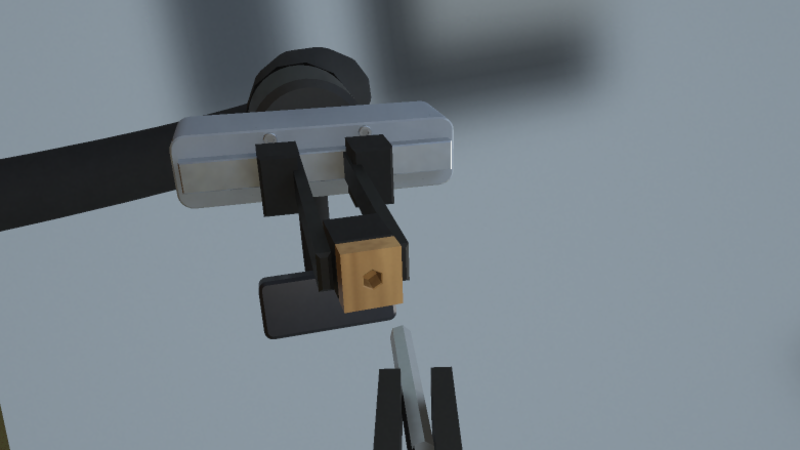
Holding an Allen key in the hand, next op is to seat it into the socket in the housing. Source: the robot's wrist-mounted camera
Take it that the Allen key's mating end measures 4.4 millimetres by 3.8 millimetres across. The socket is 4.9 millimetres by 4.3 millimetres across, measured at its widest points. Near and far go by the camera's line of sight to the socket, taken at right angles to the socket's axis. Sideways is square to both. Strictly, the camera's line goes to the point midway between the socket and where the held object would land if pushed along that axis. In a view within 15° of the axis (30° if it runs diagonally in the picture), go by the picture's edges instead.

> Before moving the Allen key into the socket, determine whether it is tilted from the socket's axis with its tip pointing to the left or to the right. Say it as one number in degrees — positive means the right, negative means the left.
+10
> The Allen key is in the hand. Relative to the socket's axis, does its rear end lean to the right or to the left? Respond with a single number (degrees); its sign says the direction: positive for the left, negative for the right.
+10
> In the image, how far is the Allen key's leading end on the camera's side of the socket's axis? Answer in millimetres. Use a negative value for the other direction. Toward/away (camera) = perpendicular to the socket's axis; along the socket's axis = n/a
-1
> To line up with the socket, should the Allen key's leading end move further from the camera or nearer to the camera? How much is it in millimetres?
Nearer, 1 mm
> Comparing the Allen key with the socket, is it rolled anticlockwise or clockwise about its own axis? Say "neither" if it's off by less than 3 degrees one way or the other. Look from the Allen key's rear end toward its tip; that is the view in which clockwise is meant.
Clockwise
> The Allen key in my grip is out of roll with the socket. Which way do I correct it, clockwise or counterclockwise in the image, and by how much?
Counterclockwise, by 15°.
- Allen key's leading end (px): [400, 333]
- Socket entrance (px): [372, 279]
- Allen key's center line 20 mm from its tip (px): [410, 393]
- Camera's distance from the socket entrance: 15.5 cm
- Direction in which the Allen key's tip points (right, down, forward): [-0.13, -0.41, 0.90]
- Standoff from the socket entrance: 23 mm
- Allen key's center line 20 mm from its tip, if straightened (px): [431, 389]
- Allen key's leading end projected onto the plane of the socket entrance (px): [372, 284]
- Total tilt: 11 degrees
